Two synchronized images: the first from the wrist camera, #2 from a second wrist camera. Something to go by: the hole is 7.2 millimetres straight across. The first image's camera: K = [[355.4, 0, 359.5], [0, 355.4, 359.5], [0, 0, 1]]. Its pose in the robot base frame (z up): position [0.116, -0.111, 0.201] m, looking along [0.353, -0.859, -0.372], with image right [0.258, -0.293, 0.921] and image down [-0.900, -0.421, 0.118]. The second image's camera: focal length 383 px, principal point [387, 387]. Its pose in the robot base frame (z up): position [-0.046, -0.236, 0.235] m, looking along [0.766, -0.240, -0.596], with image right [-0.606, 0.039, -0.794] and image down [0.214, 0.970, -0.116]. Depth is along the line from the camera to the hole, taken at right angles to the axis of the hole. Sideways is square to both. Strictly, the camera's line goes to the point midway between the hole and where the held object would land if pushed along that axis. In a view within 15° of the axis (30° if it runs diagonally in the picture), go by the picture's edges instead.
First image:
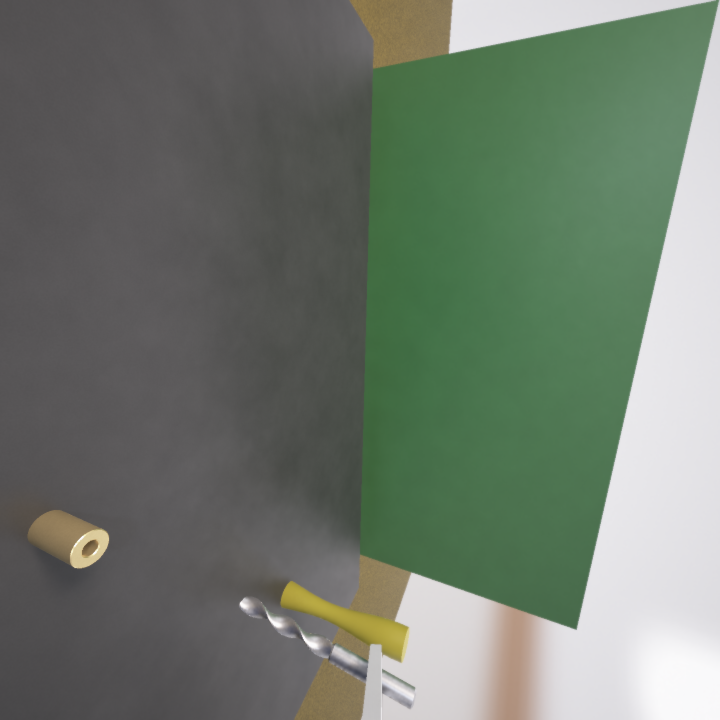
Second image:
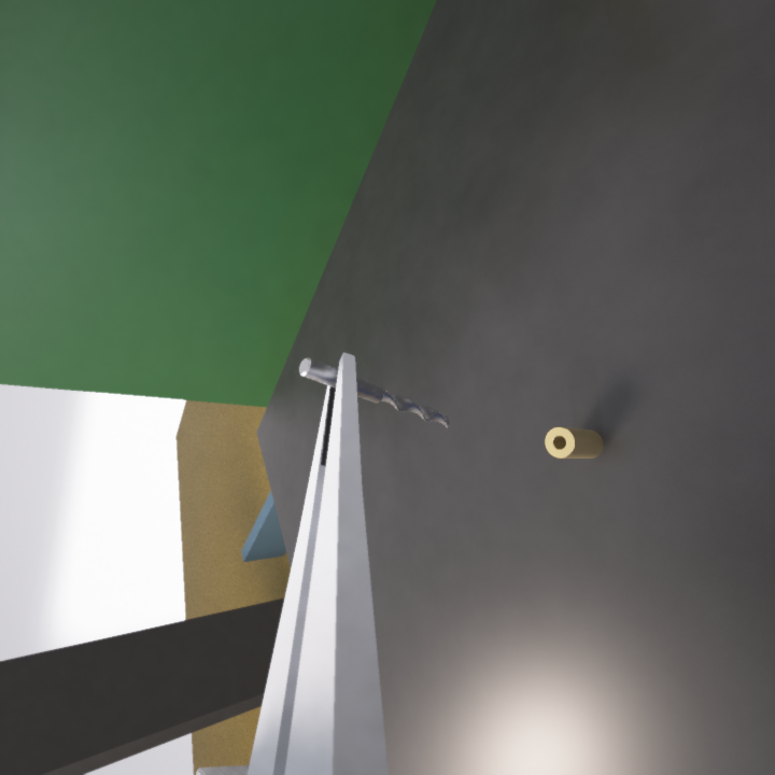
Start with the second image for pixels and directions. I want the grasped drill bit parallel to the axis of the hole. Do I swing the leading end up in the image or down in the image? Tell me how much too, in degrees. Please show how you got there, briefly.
Leading end at [446, 421]
50 mm back along its center line: [357, 386]
If it were straight, that would be at [345, 412]
The difference has a component of 25.9 px up in the image
At about 2.88 px/mm, that's 25.9 / 2.88 = 9.0 mm
Its back end leans asin(9.0 / 50) = 10° that way, so its leading end points down in the image
Final answer: 10 deg up

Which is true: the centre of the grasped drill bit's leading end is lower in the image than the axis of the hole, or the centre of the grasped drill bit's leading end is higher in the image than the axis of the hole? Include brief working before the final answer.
Leading end at [446, 421], hole at [559, 442]
Gap along the axis ≈ 82.3 mm
Pushed straight in, it lands at [550, 430]
Its miss has a component of 11.1 px up in the image
Scale that way ≈ 1.83 px/mm
Offset = 11.1 / 1.83 = 6.1 mm
Final answer: higher

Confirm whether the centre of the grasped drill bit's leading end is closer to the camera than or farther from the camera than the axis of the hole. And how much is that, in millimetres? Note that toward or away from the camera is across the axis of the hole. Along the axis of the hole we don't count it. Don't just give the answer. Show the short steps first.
The second image: leading end at [446, 421], hole at [559, 442]
The first image: leading end at [243, 601], hole at [90, 548]
Let g be the gap along the axis, d the offset away from the second image's camera, and s the offset downward in the second image
s ≈ -6.1 mm
In the second image it looks 44.1 mm out along the axis: 0.48 g + 0.88 d + 0.02 s = 44.1
In the first image it looks 59.2 mm out along the axis: 0.67 g - 0.13 d - 0.73 s = 59.2
Solving: g = 82.7 mm, d = 5.1 mm
Final answer: 5.1 mm farther

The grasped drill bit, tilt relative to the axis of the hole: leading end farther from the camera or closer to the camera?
farther
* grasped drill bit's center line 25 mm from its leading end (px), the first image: [297, 632]
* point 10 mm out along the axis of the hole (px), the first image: [104, 555]
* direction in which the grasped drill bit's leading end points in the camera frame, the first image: [-0.92, -0.29, 0.27]
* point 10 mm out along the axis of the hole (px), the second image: [549, 441]
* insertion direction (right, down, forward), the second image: [0.79, 0.12, 0.60]
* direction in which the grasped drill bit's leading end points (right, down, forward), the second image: [0.71, 0.29, 0.64]
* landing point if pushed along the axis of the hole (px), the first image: [108, 538]
